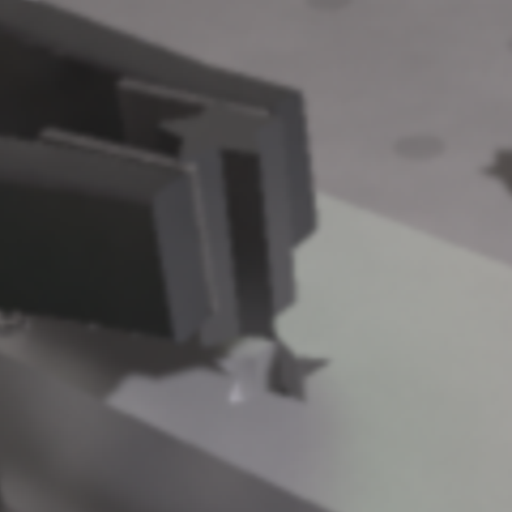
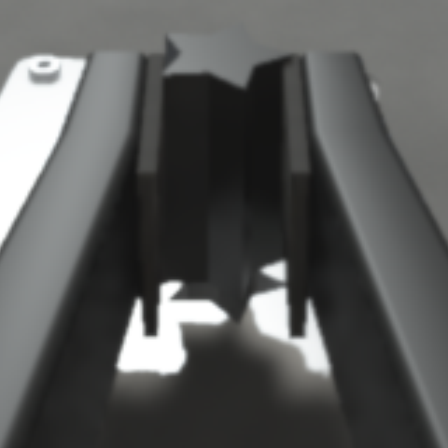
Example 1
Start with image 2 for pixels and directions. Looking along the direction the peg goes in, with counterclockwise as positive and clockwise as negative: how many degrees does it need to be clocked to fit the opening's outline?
-7°

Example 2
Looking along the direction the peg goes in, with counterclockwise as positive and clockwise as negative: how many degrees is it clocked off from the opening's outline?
7°

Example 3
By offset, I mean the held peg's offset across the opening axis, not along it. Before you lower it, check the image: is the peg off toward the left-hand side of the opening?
Yes

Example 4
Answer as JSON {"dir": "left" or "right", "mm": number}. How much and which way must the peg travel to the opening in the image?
{"dir": "right", "mm": 1}

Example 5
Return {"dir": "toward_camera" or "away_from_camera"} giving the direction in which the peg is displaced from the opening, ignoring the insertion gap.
{"dir": "toward_camera"}

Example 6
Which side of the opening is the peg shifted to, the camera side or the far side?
The camera side, 6 mm.
